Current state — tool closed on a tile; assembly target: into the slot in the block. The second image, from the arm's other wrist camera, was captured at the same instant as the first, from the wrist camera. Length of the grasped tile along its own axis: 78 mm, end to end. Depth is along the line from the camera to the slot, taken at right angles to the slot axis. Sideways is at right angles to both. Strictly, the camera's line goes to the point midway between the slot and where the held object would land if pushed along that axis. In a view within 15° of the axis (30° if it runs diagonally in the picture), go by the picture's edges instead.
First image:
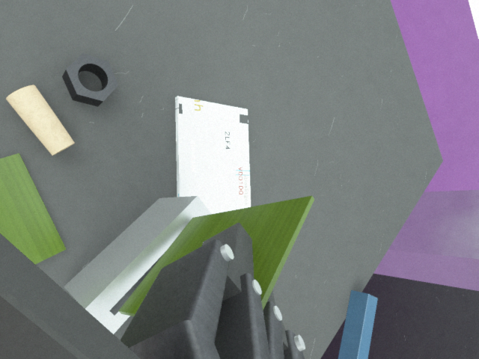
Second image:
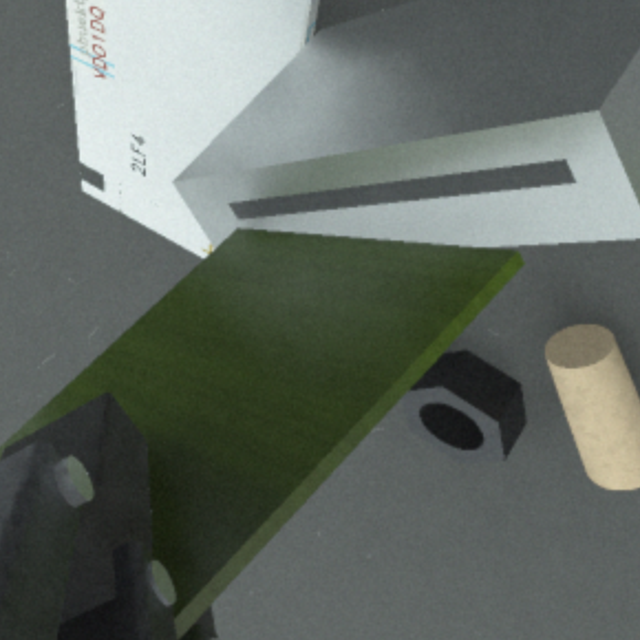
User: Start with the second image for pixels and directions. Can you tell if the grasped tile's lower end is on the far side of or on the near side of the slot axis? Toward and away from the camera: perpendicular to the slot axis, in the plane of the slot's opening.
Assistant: Far side
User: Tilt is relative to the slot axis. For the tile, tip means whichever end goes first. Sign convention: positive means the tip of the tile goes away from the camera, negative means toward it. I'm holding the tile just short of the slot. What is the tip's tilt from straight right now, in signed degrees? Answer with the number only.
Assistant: -9
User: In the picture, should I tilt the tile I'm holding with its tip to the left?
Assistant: Yes
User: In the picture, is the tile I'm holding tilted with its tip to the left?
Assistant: No
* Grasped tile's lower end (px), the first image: (161, 260)
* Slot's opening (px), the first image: (158, 263)
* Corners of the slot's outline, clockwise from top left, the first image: (195, 220), (198, 225), (114, 315), (109, 310)
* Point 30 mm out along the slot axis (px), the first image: (185, 272)
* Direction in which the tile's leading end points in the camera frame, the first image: [-0.71, 0.19, 0.68]
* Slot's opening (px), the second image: (372, 194)
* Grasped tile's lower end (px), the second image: (355, 241)
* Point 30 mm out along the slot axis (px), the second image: (266, 327)
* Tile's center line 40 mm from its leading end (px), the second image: (169, 424)
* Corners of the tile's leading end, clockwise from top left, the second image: (240, 227), (516, 249), (523, 262), (245, 236)
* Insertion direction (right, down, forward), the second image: [0.61, -0.64, 0.47]
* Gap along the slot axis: 7.1 mm
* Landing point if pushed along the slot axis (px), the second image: (378, 212)
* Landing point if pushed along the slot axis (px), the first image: (155, 258)
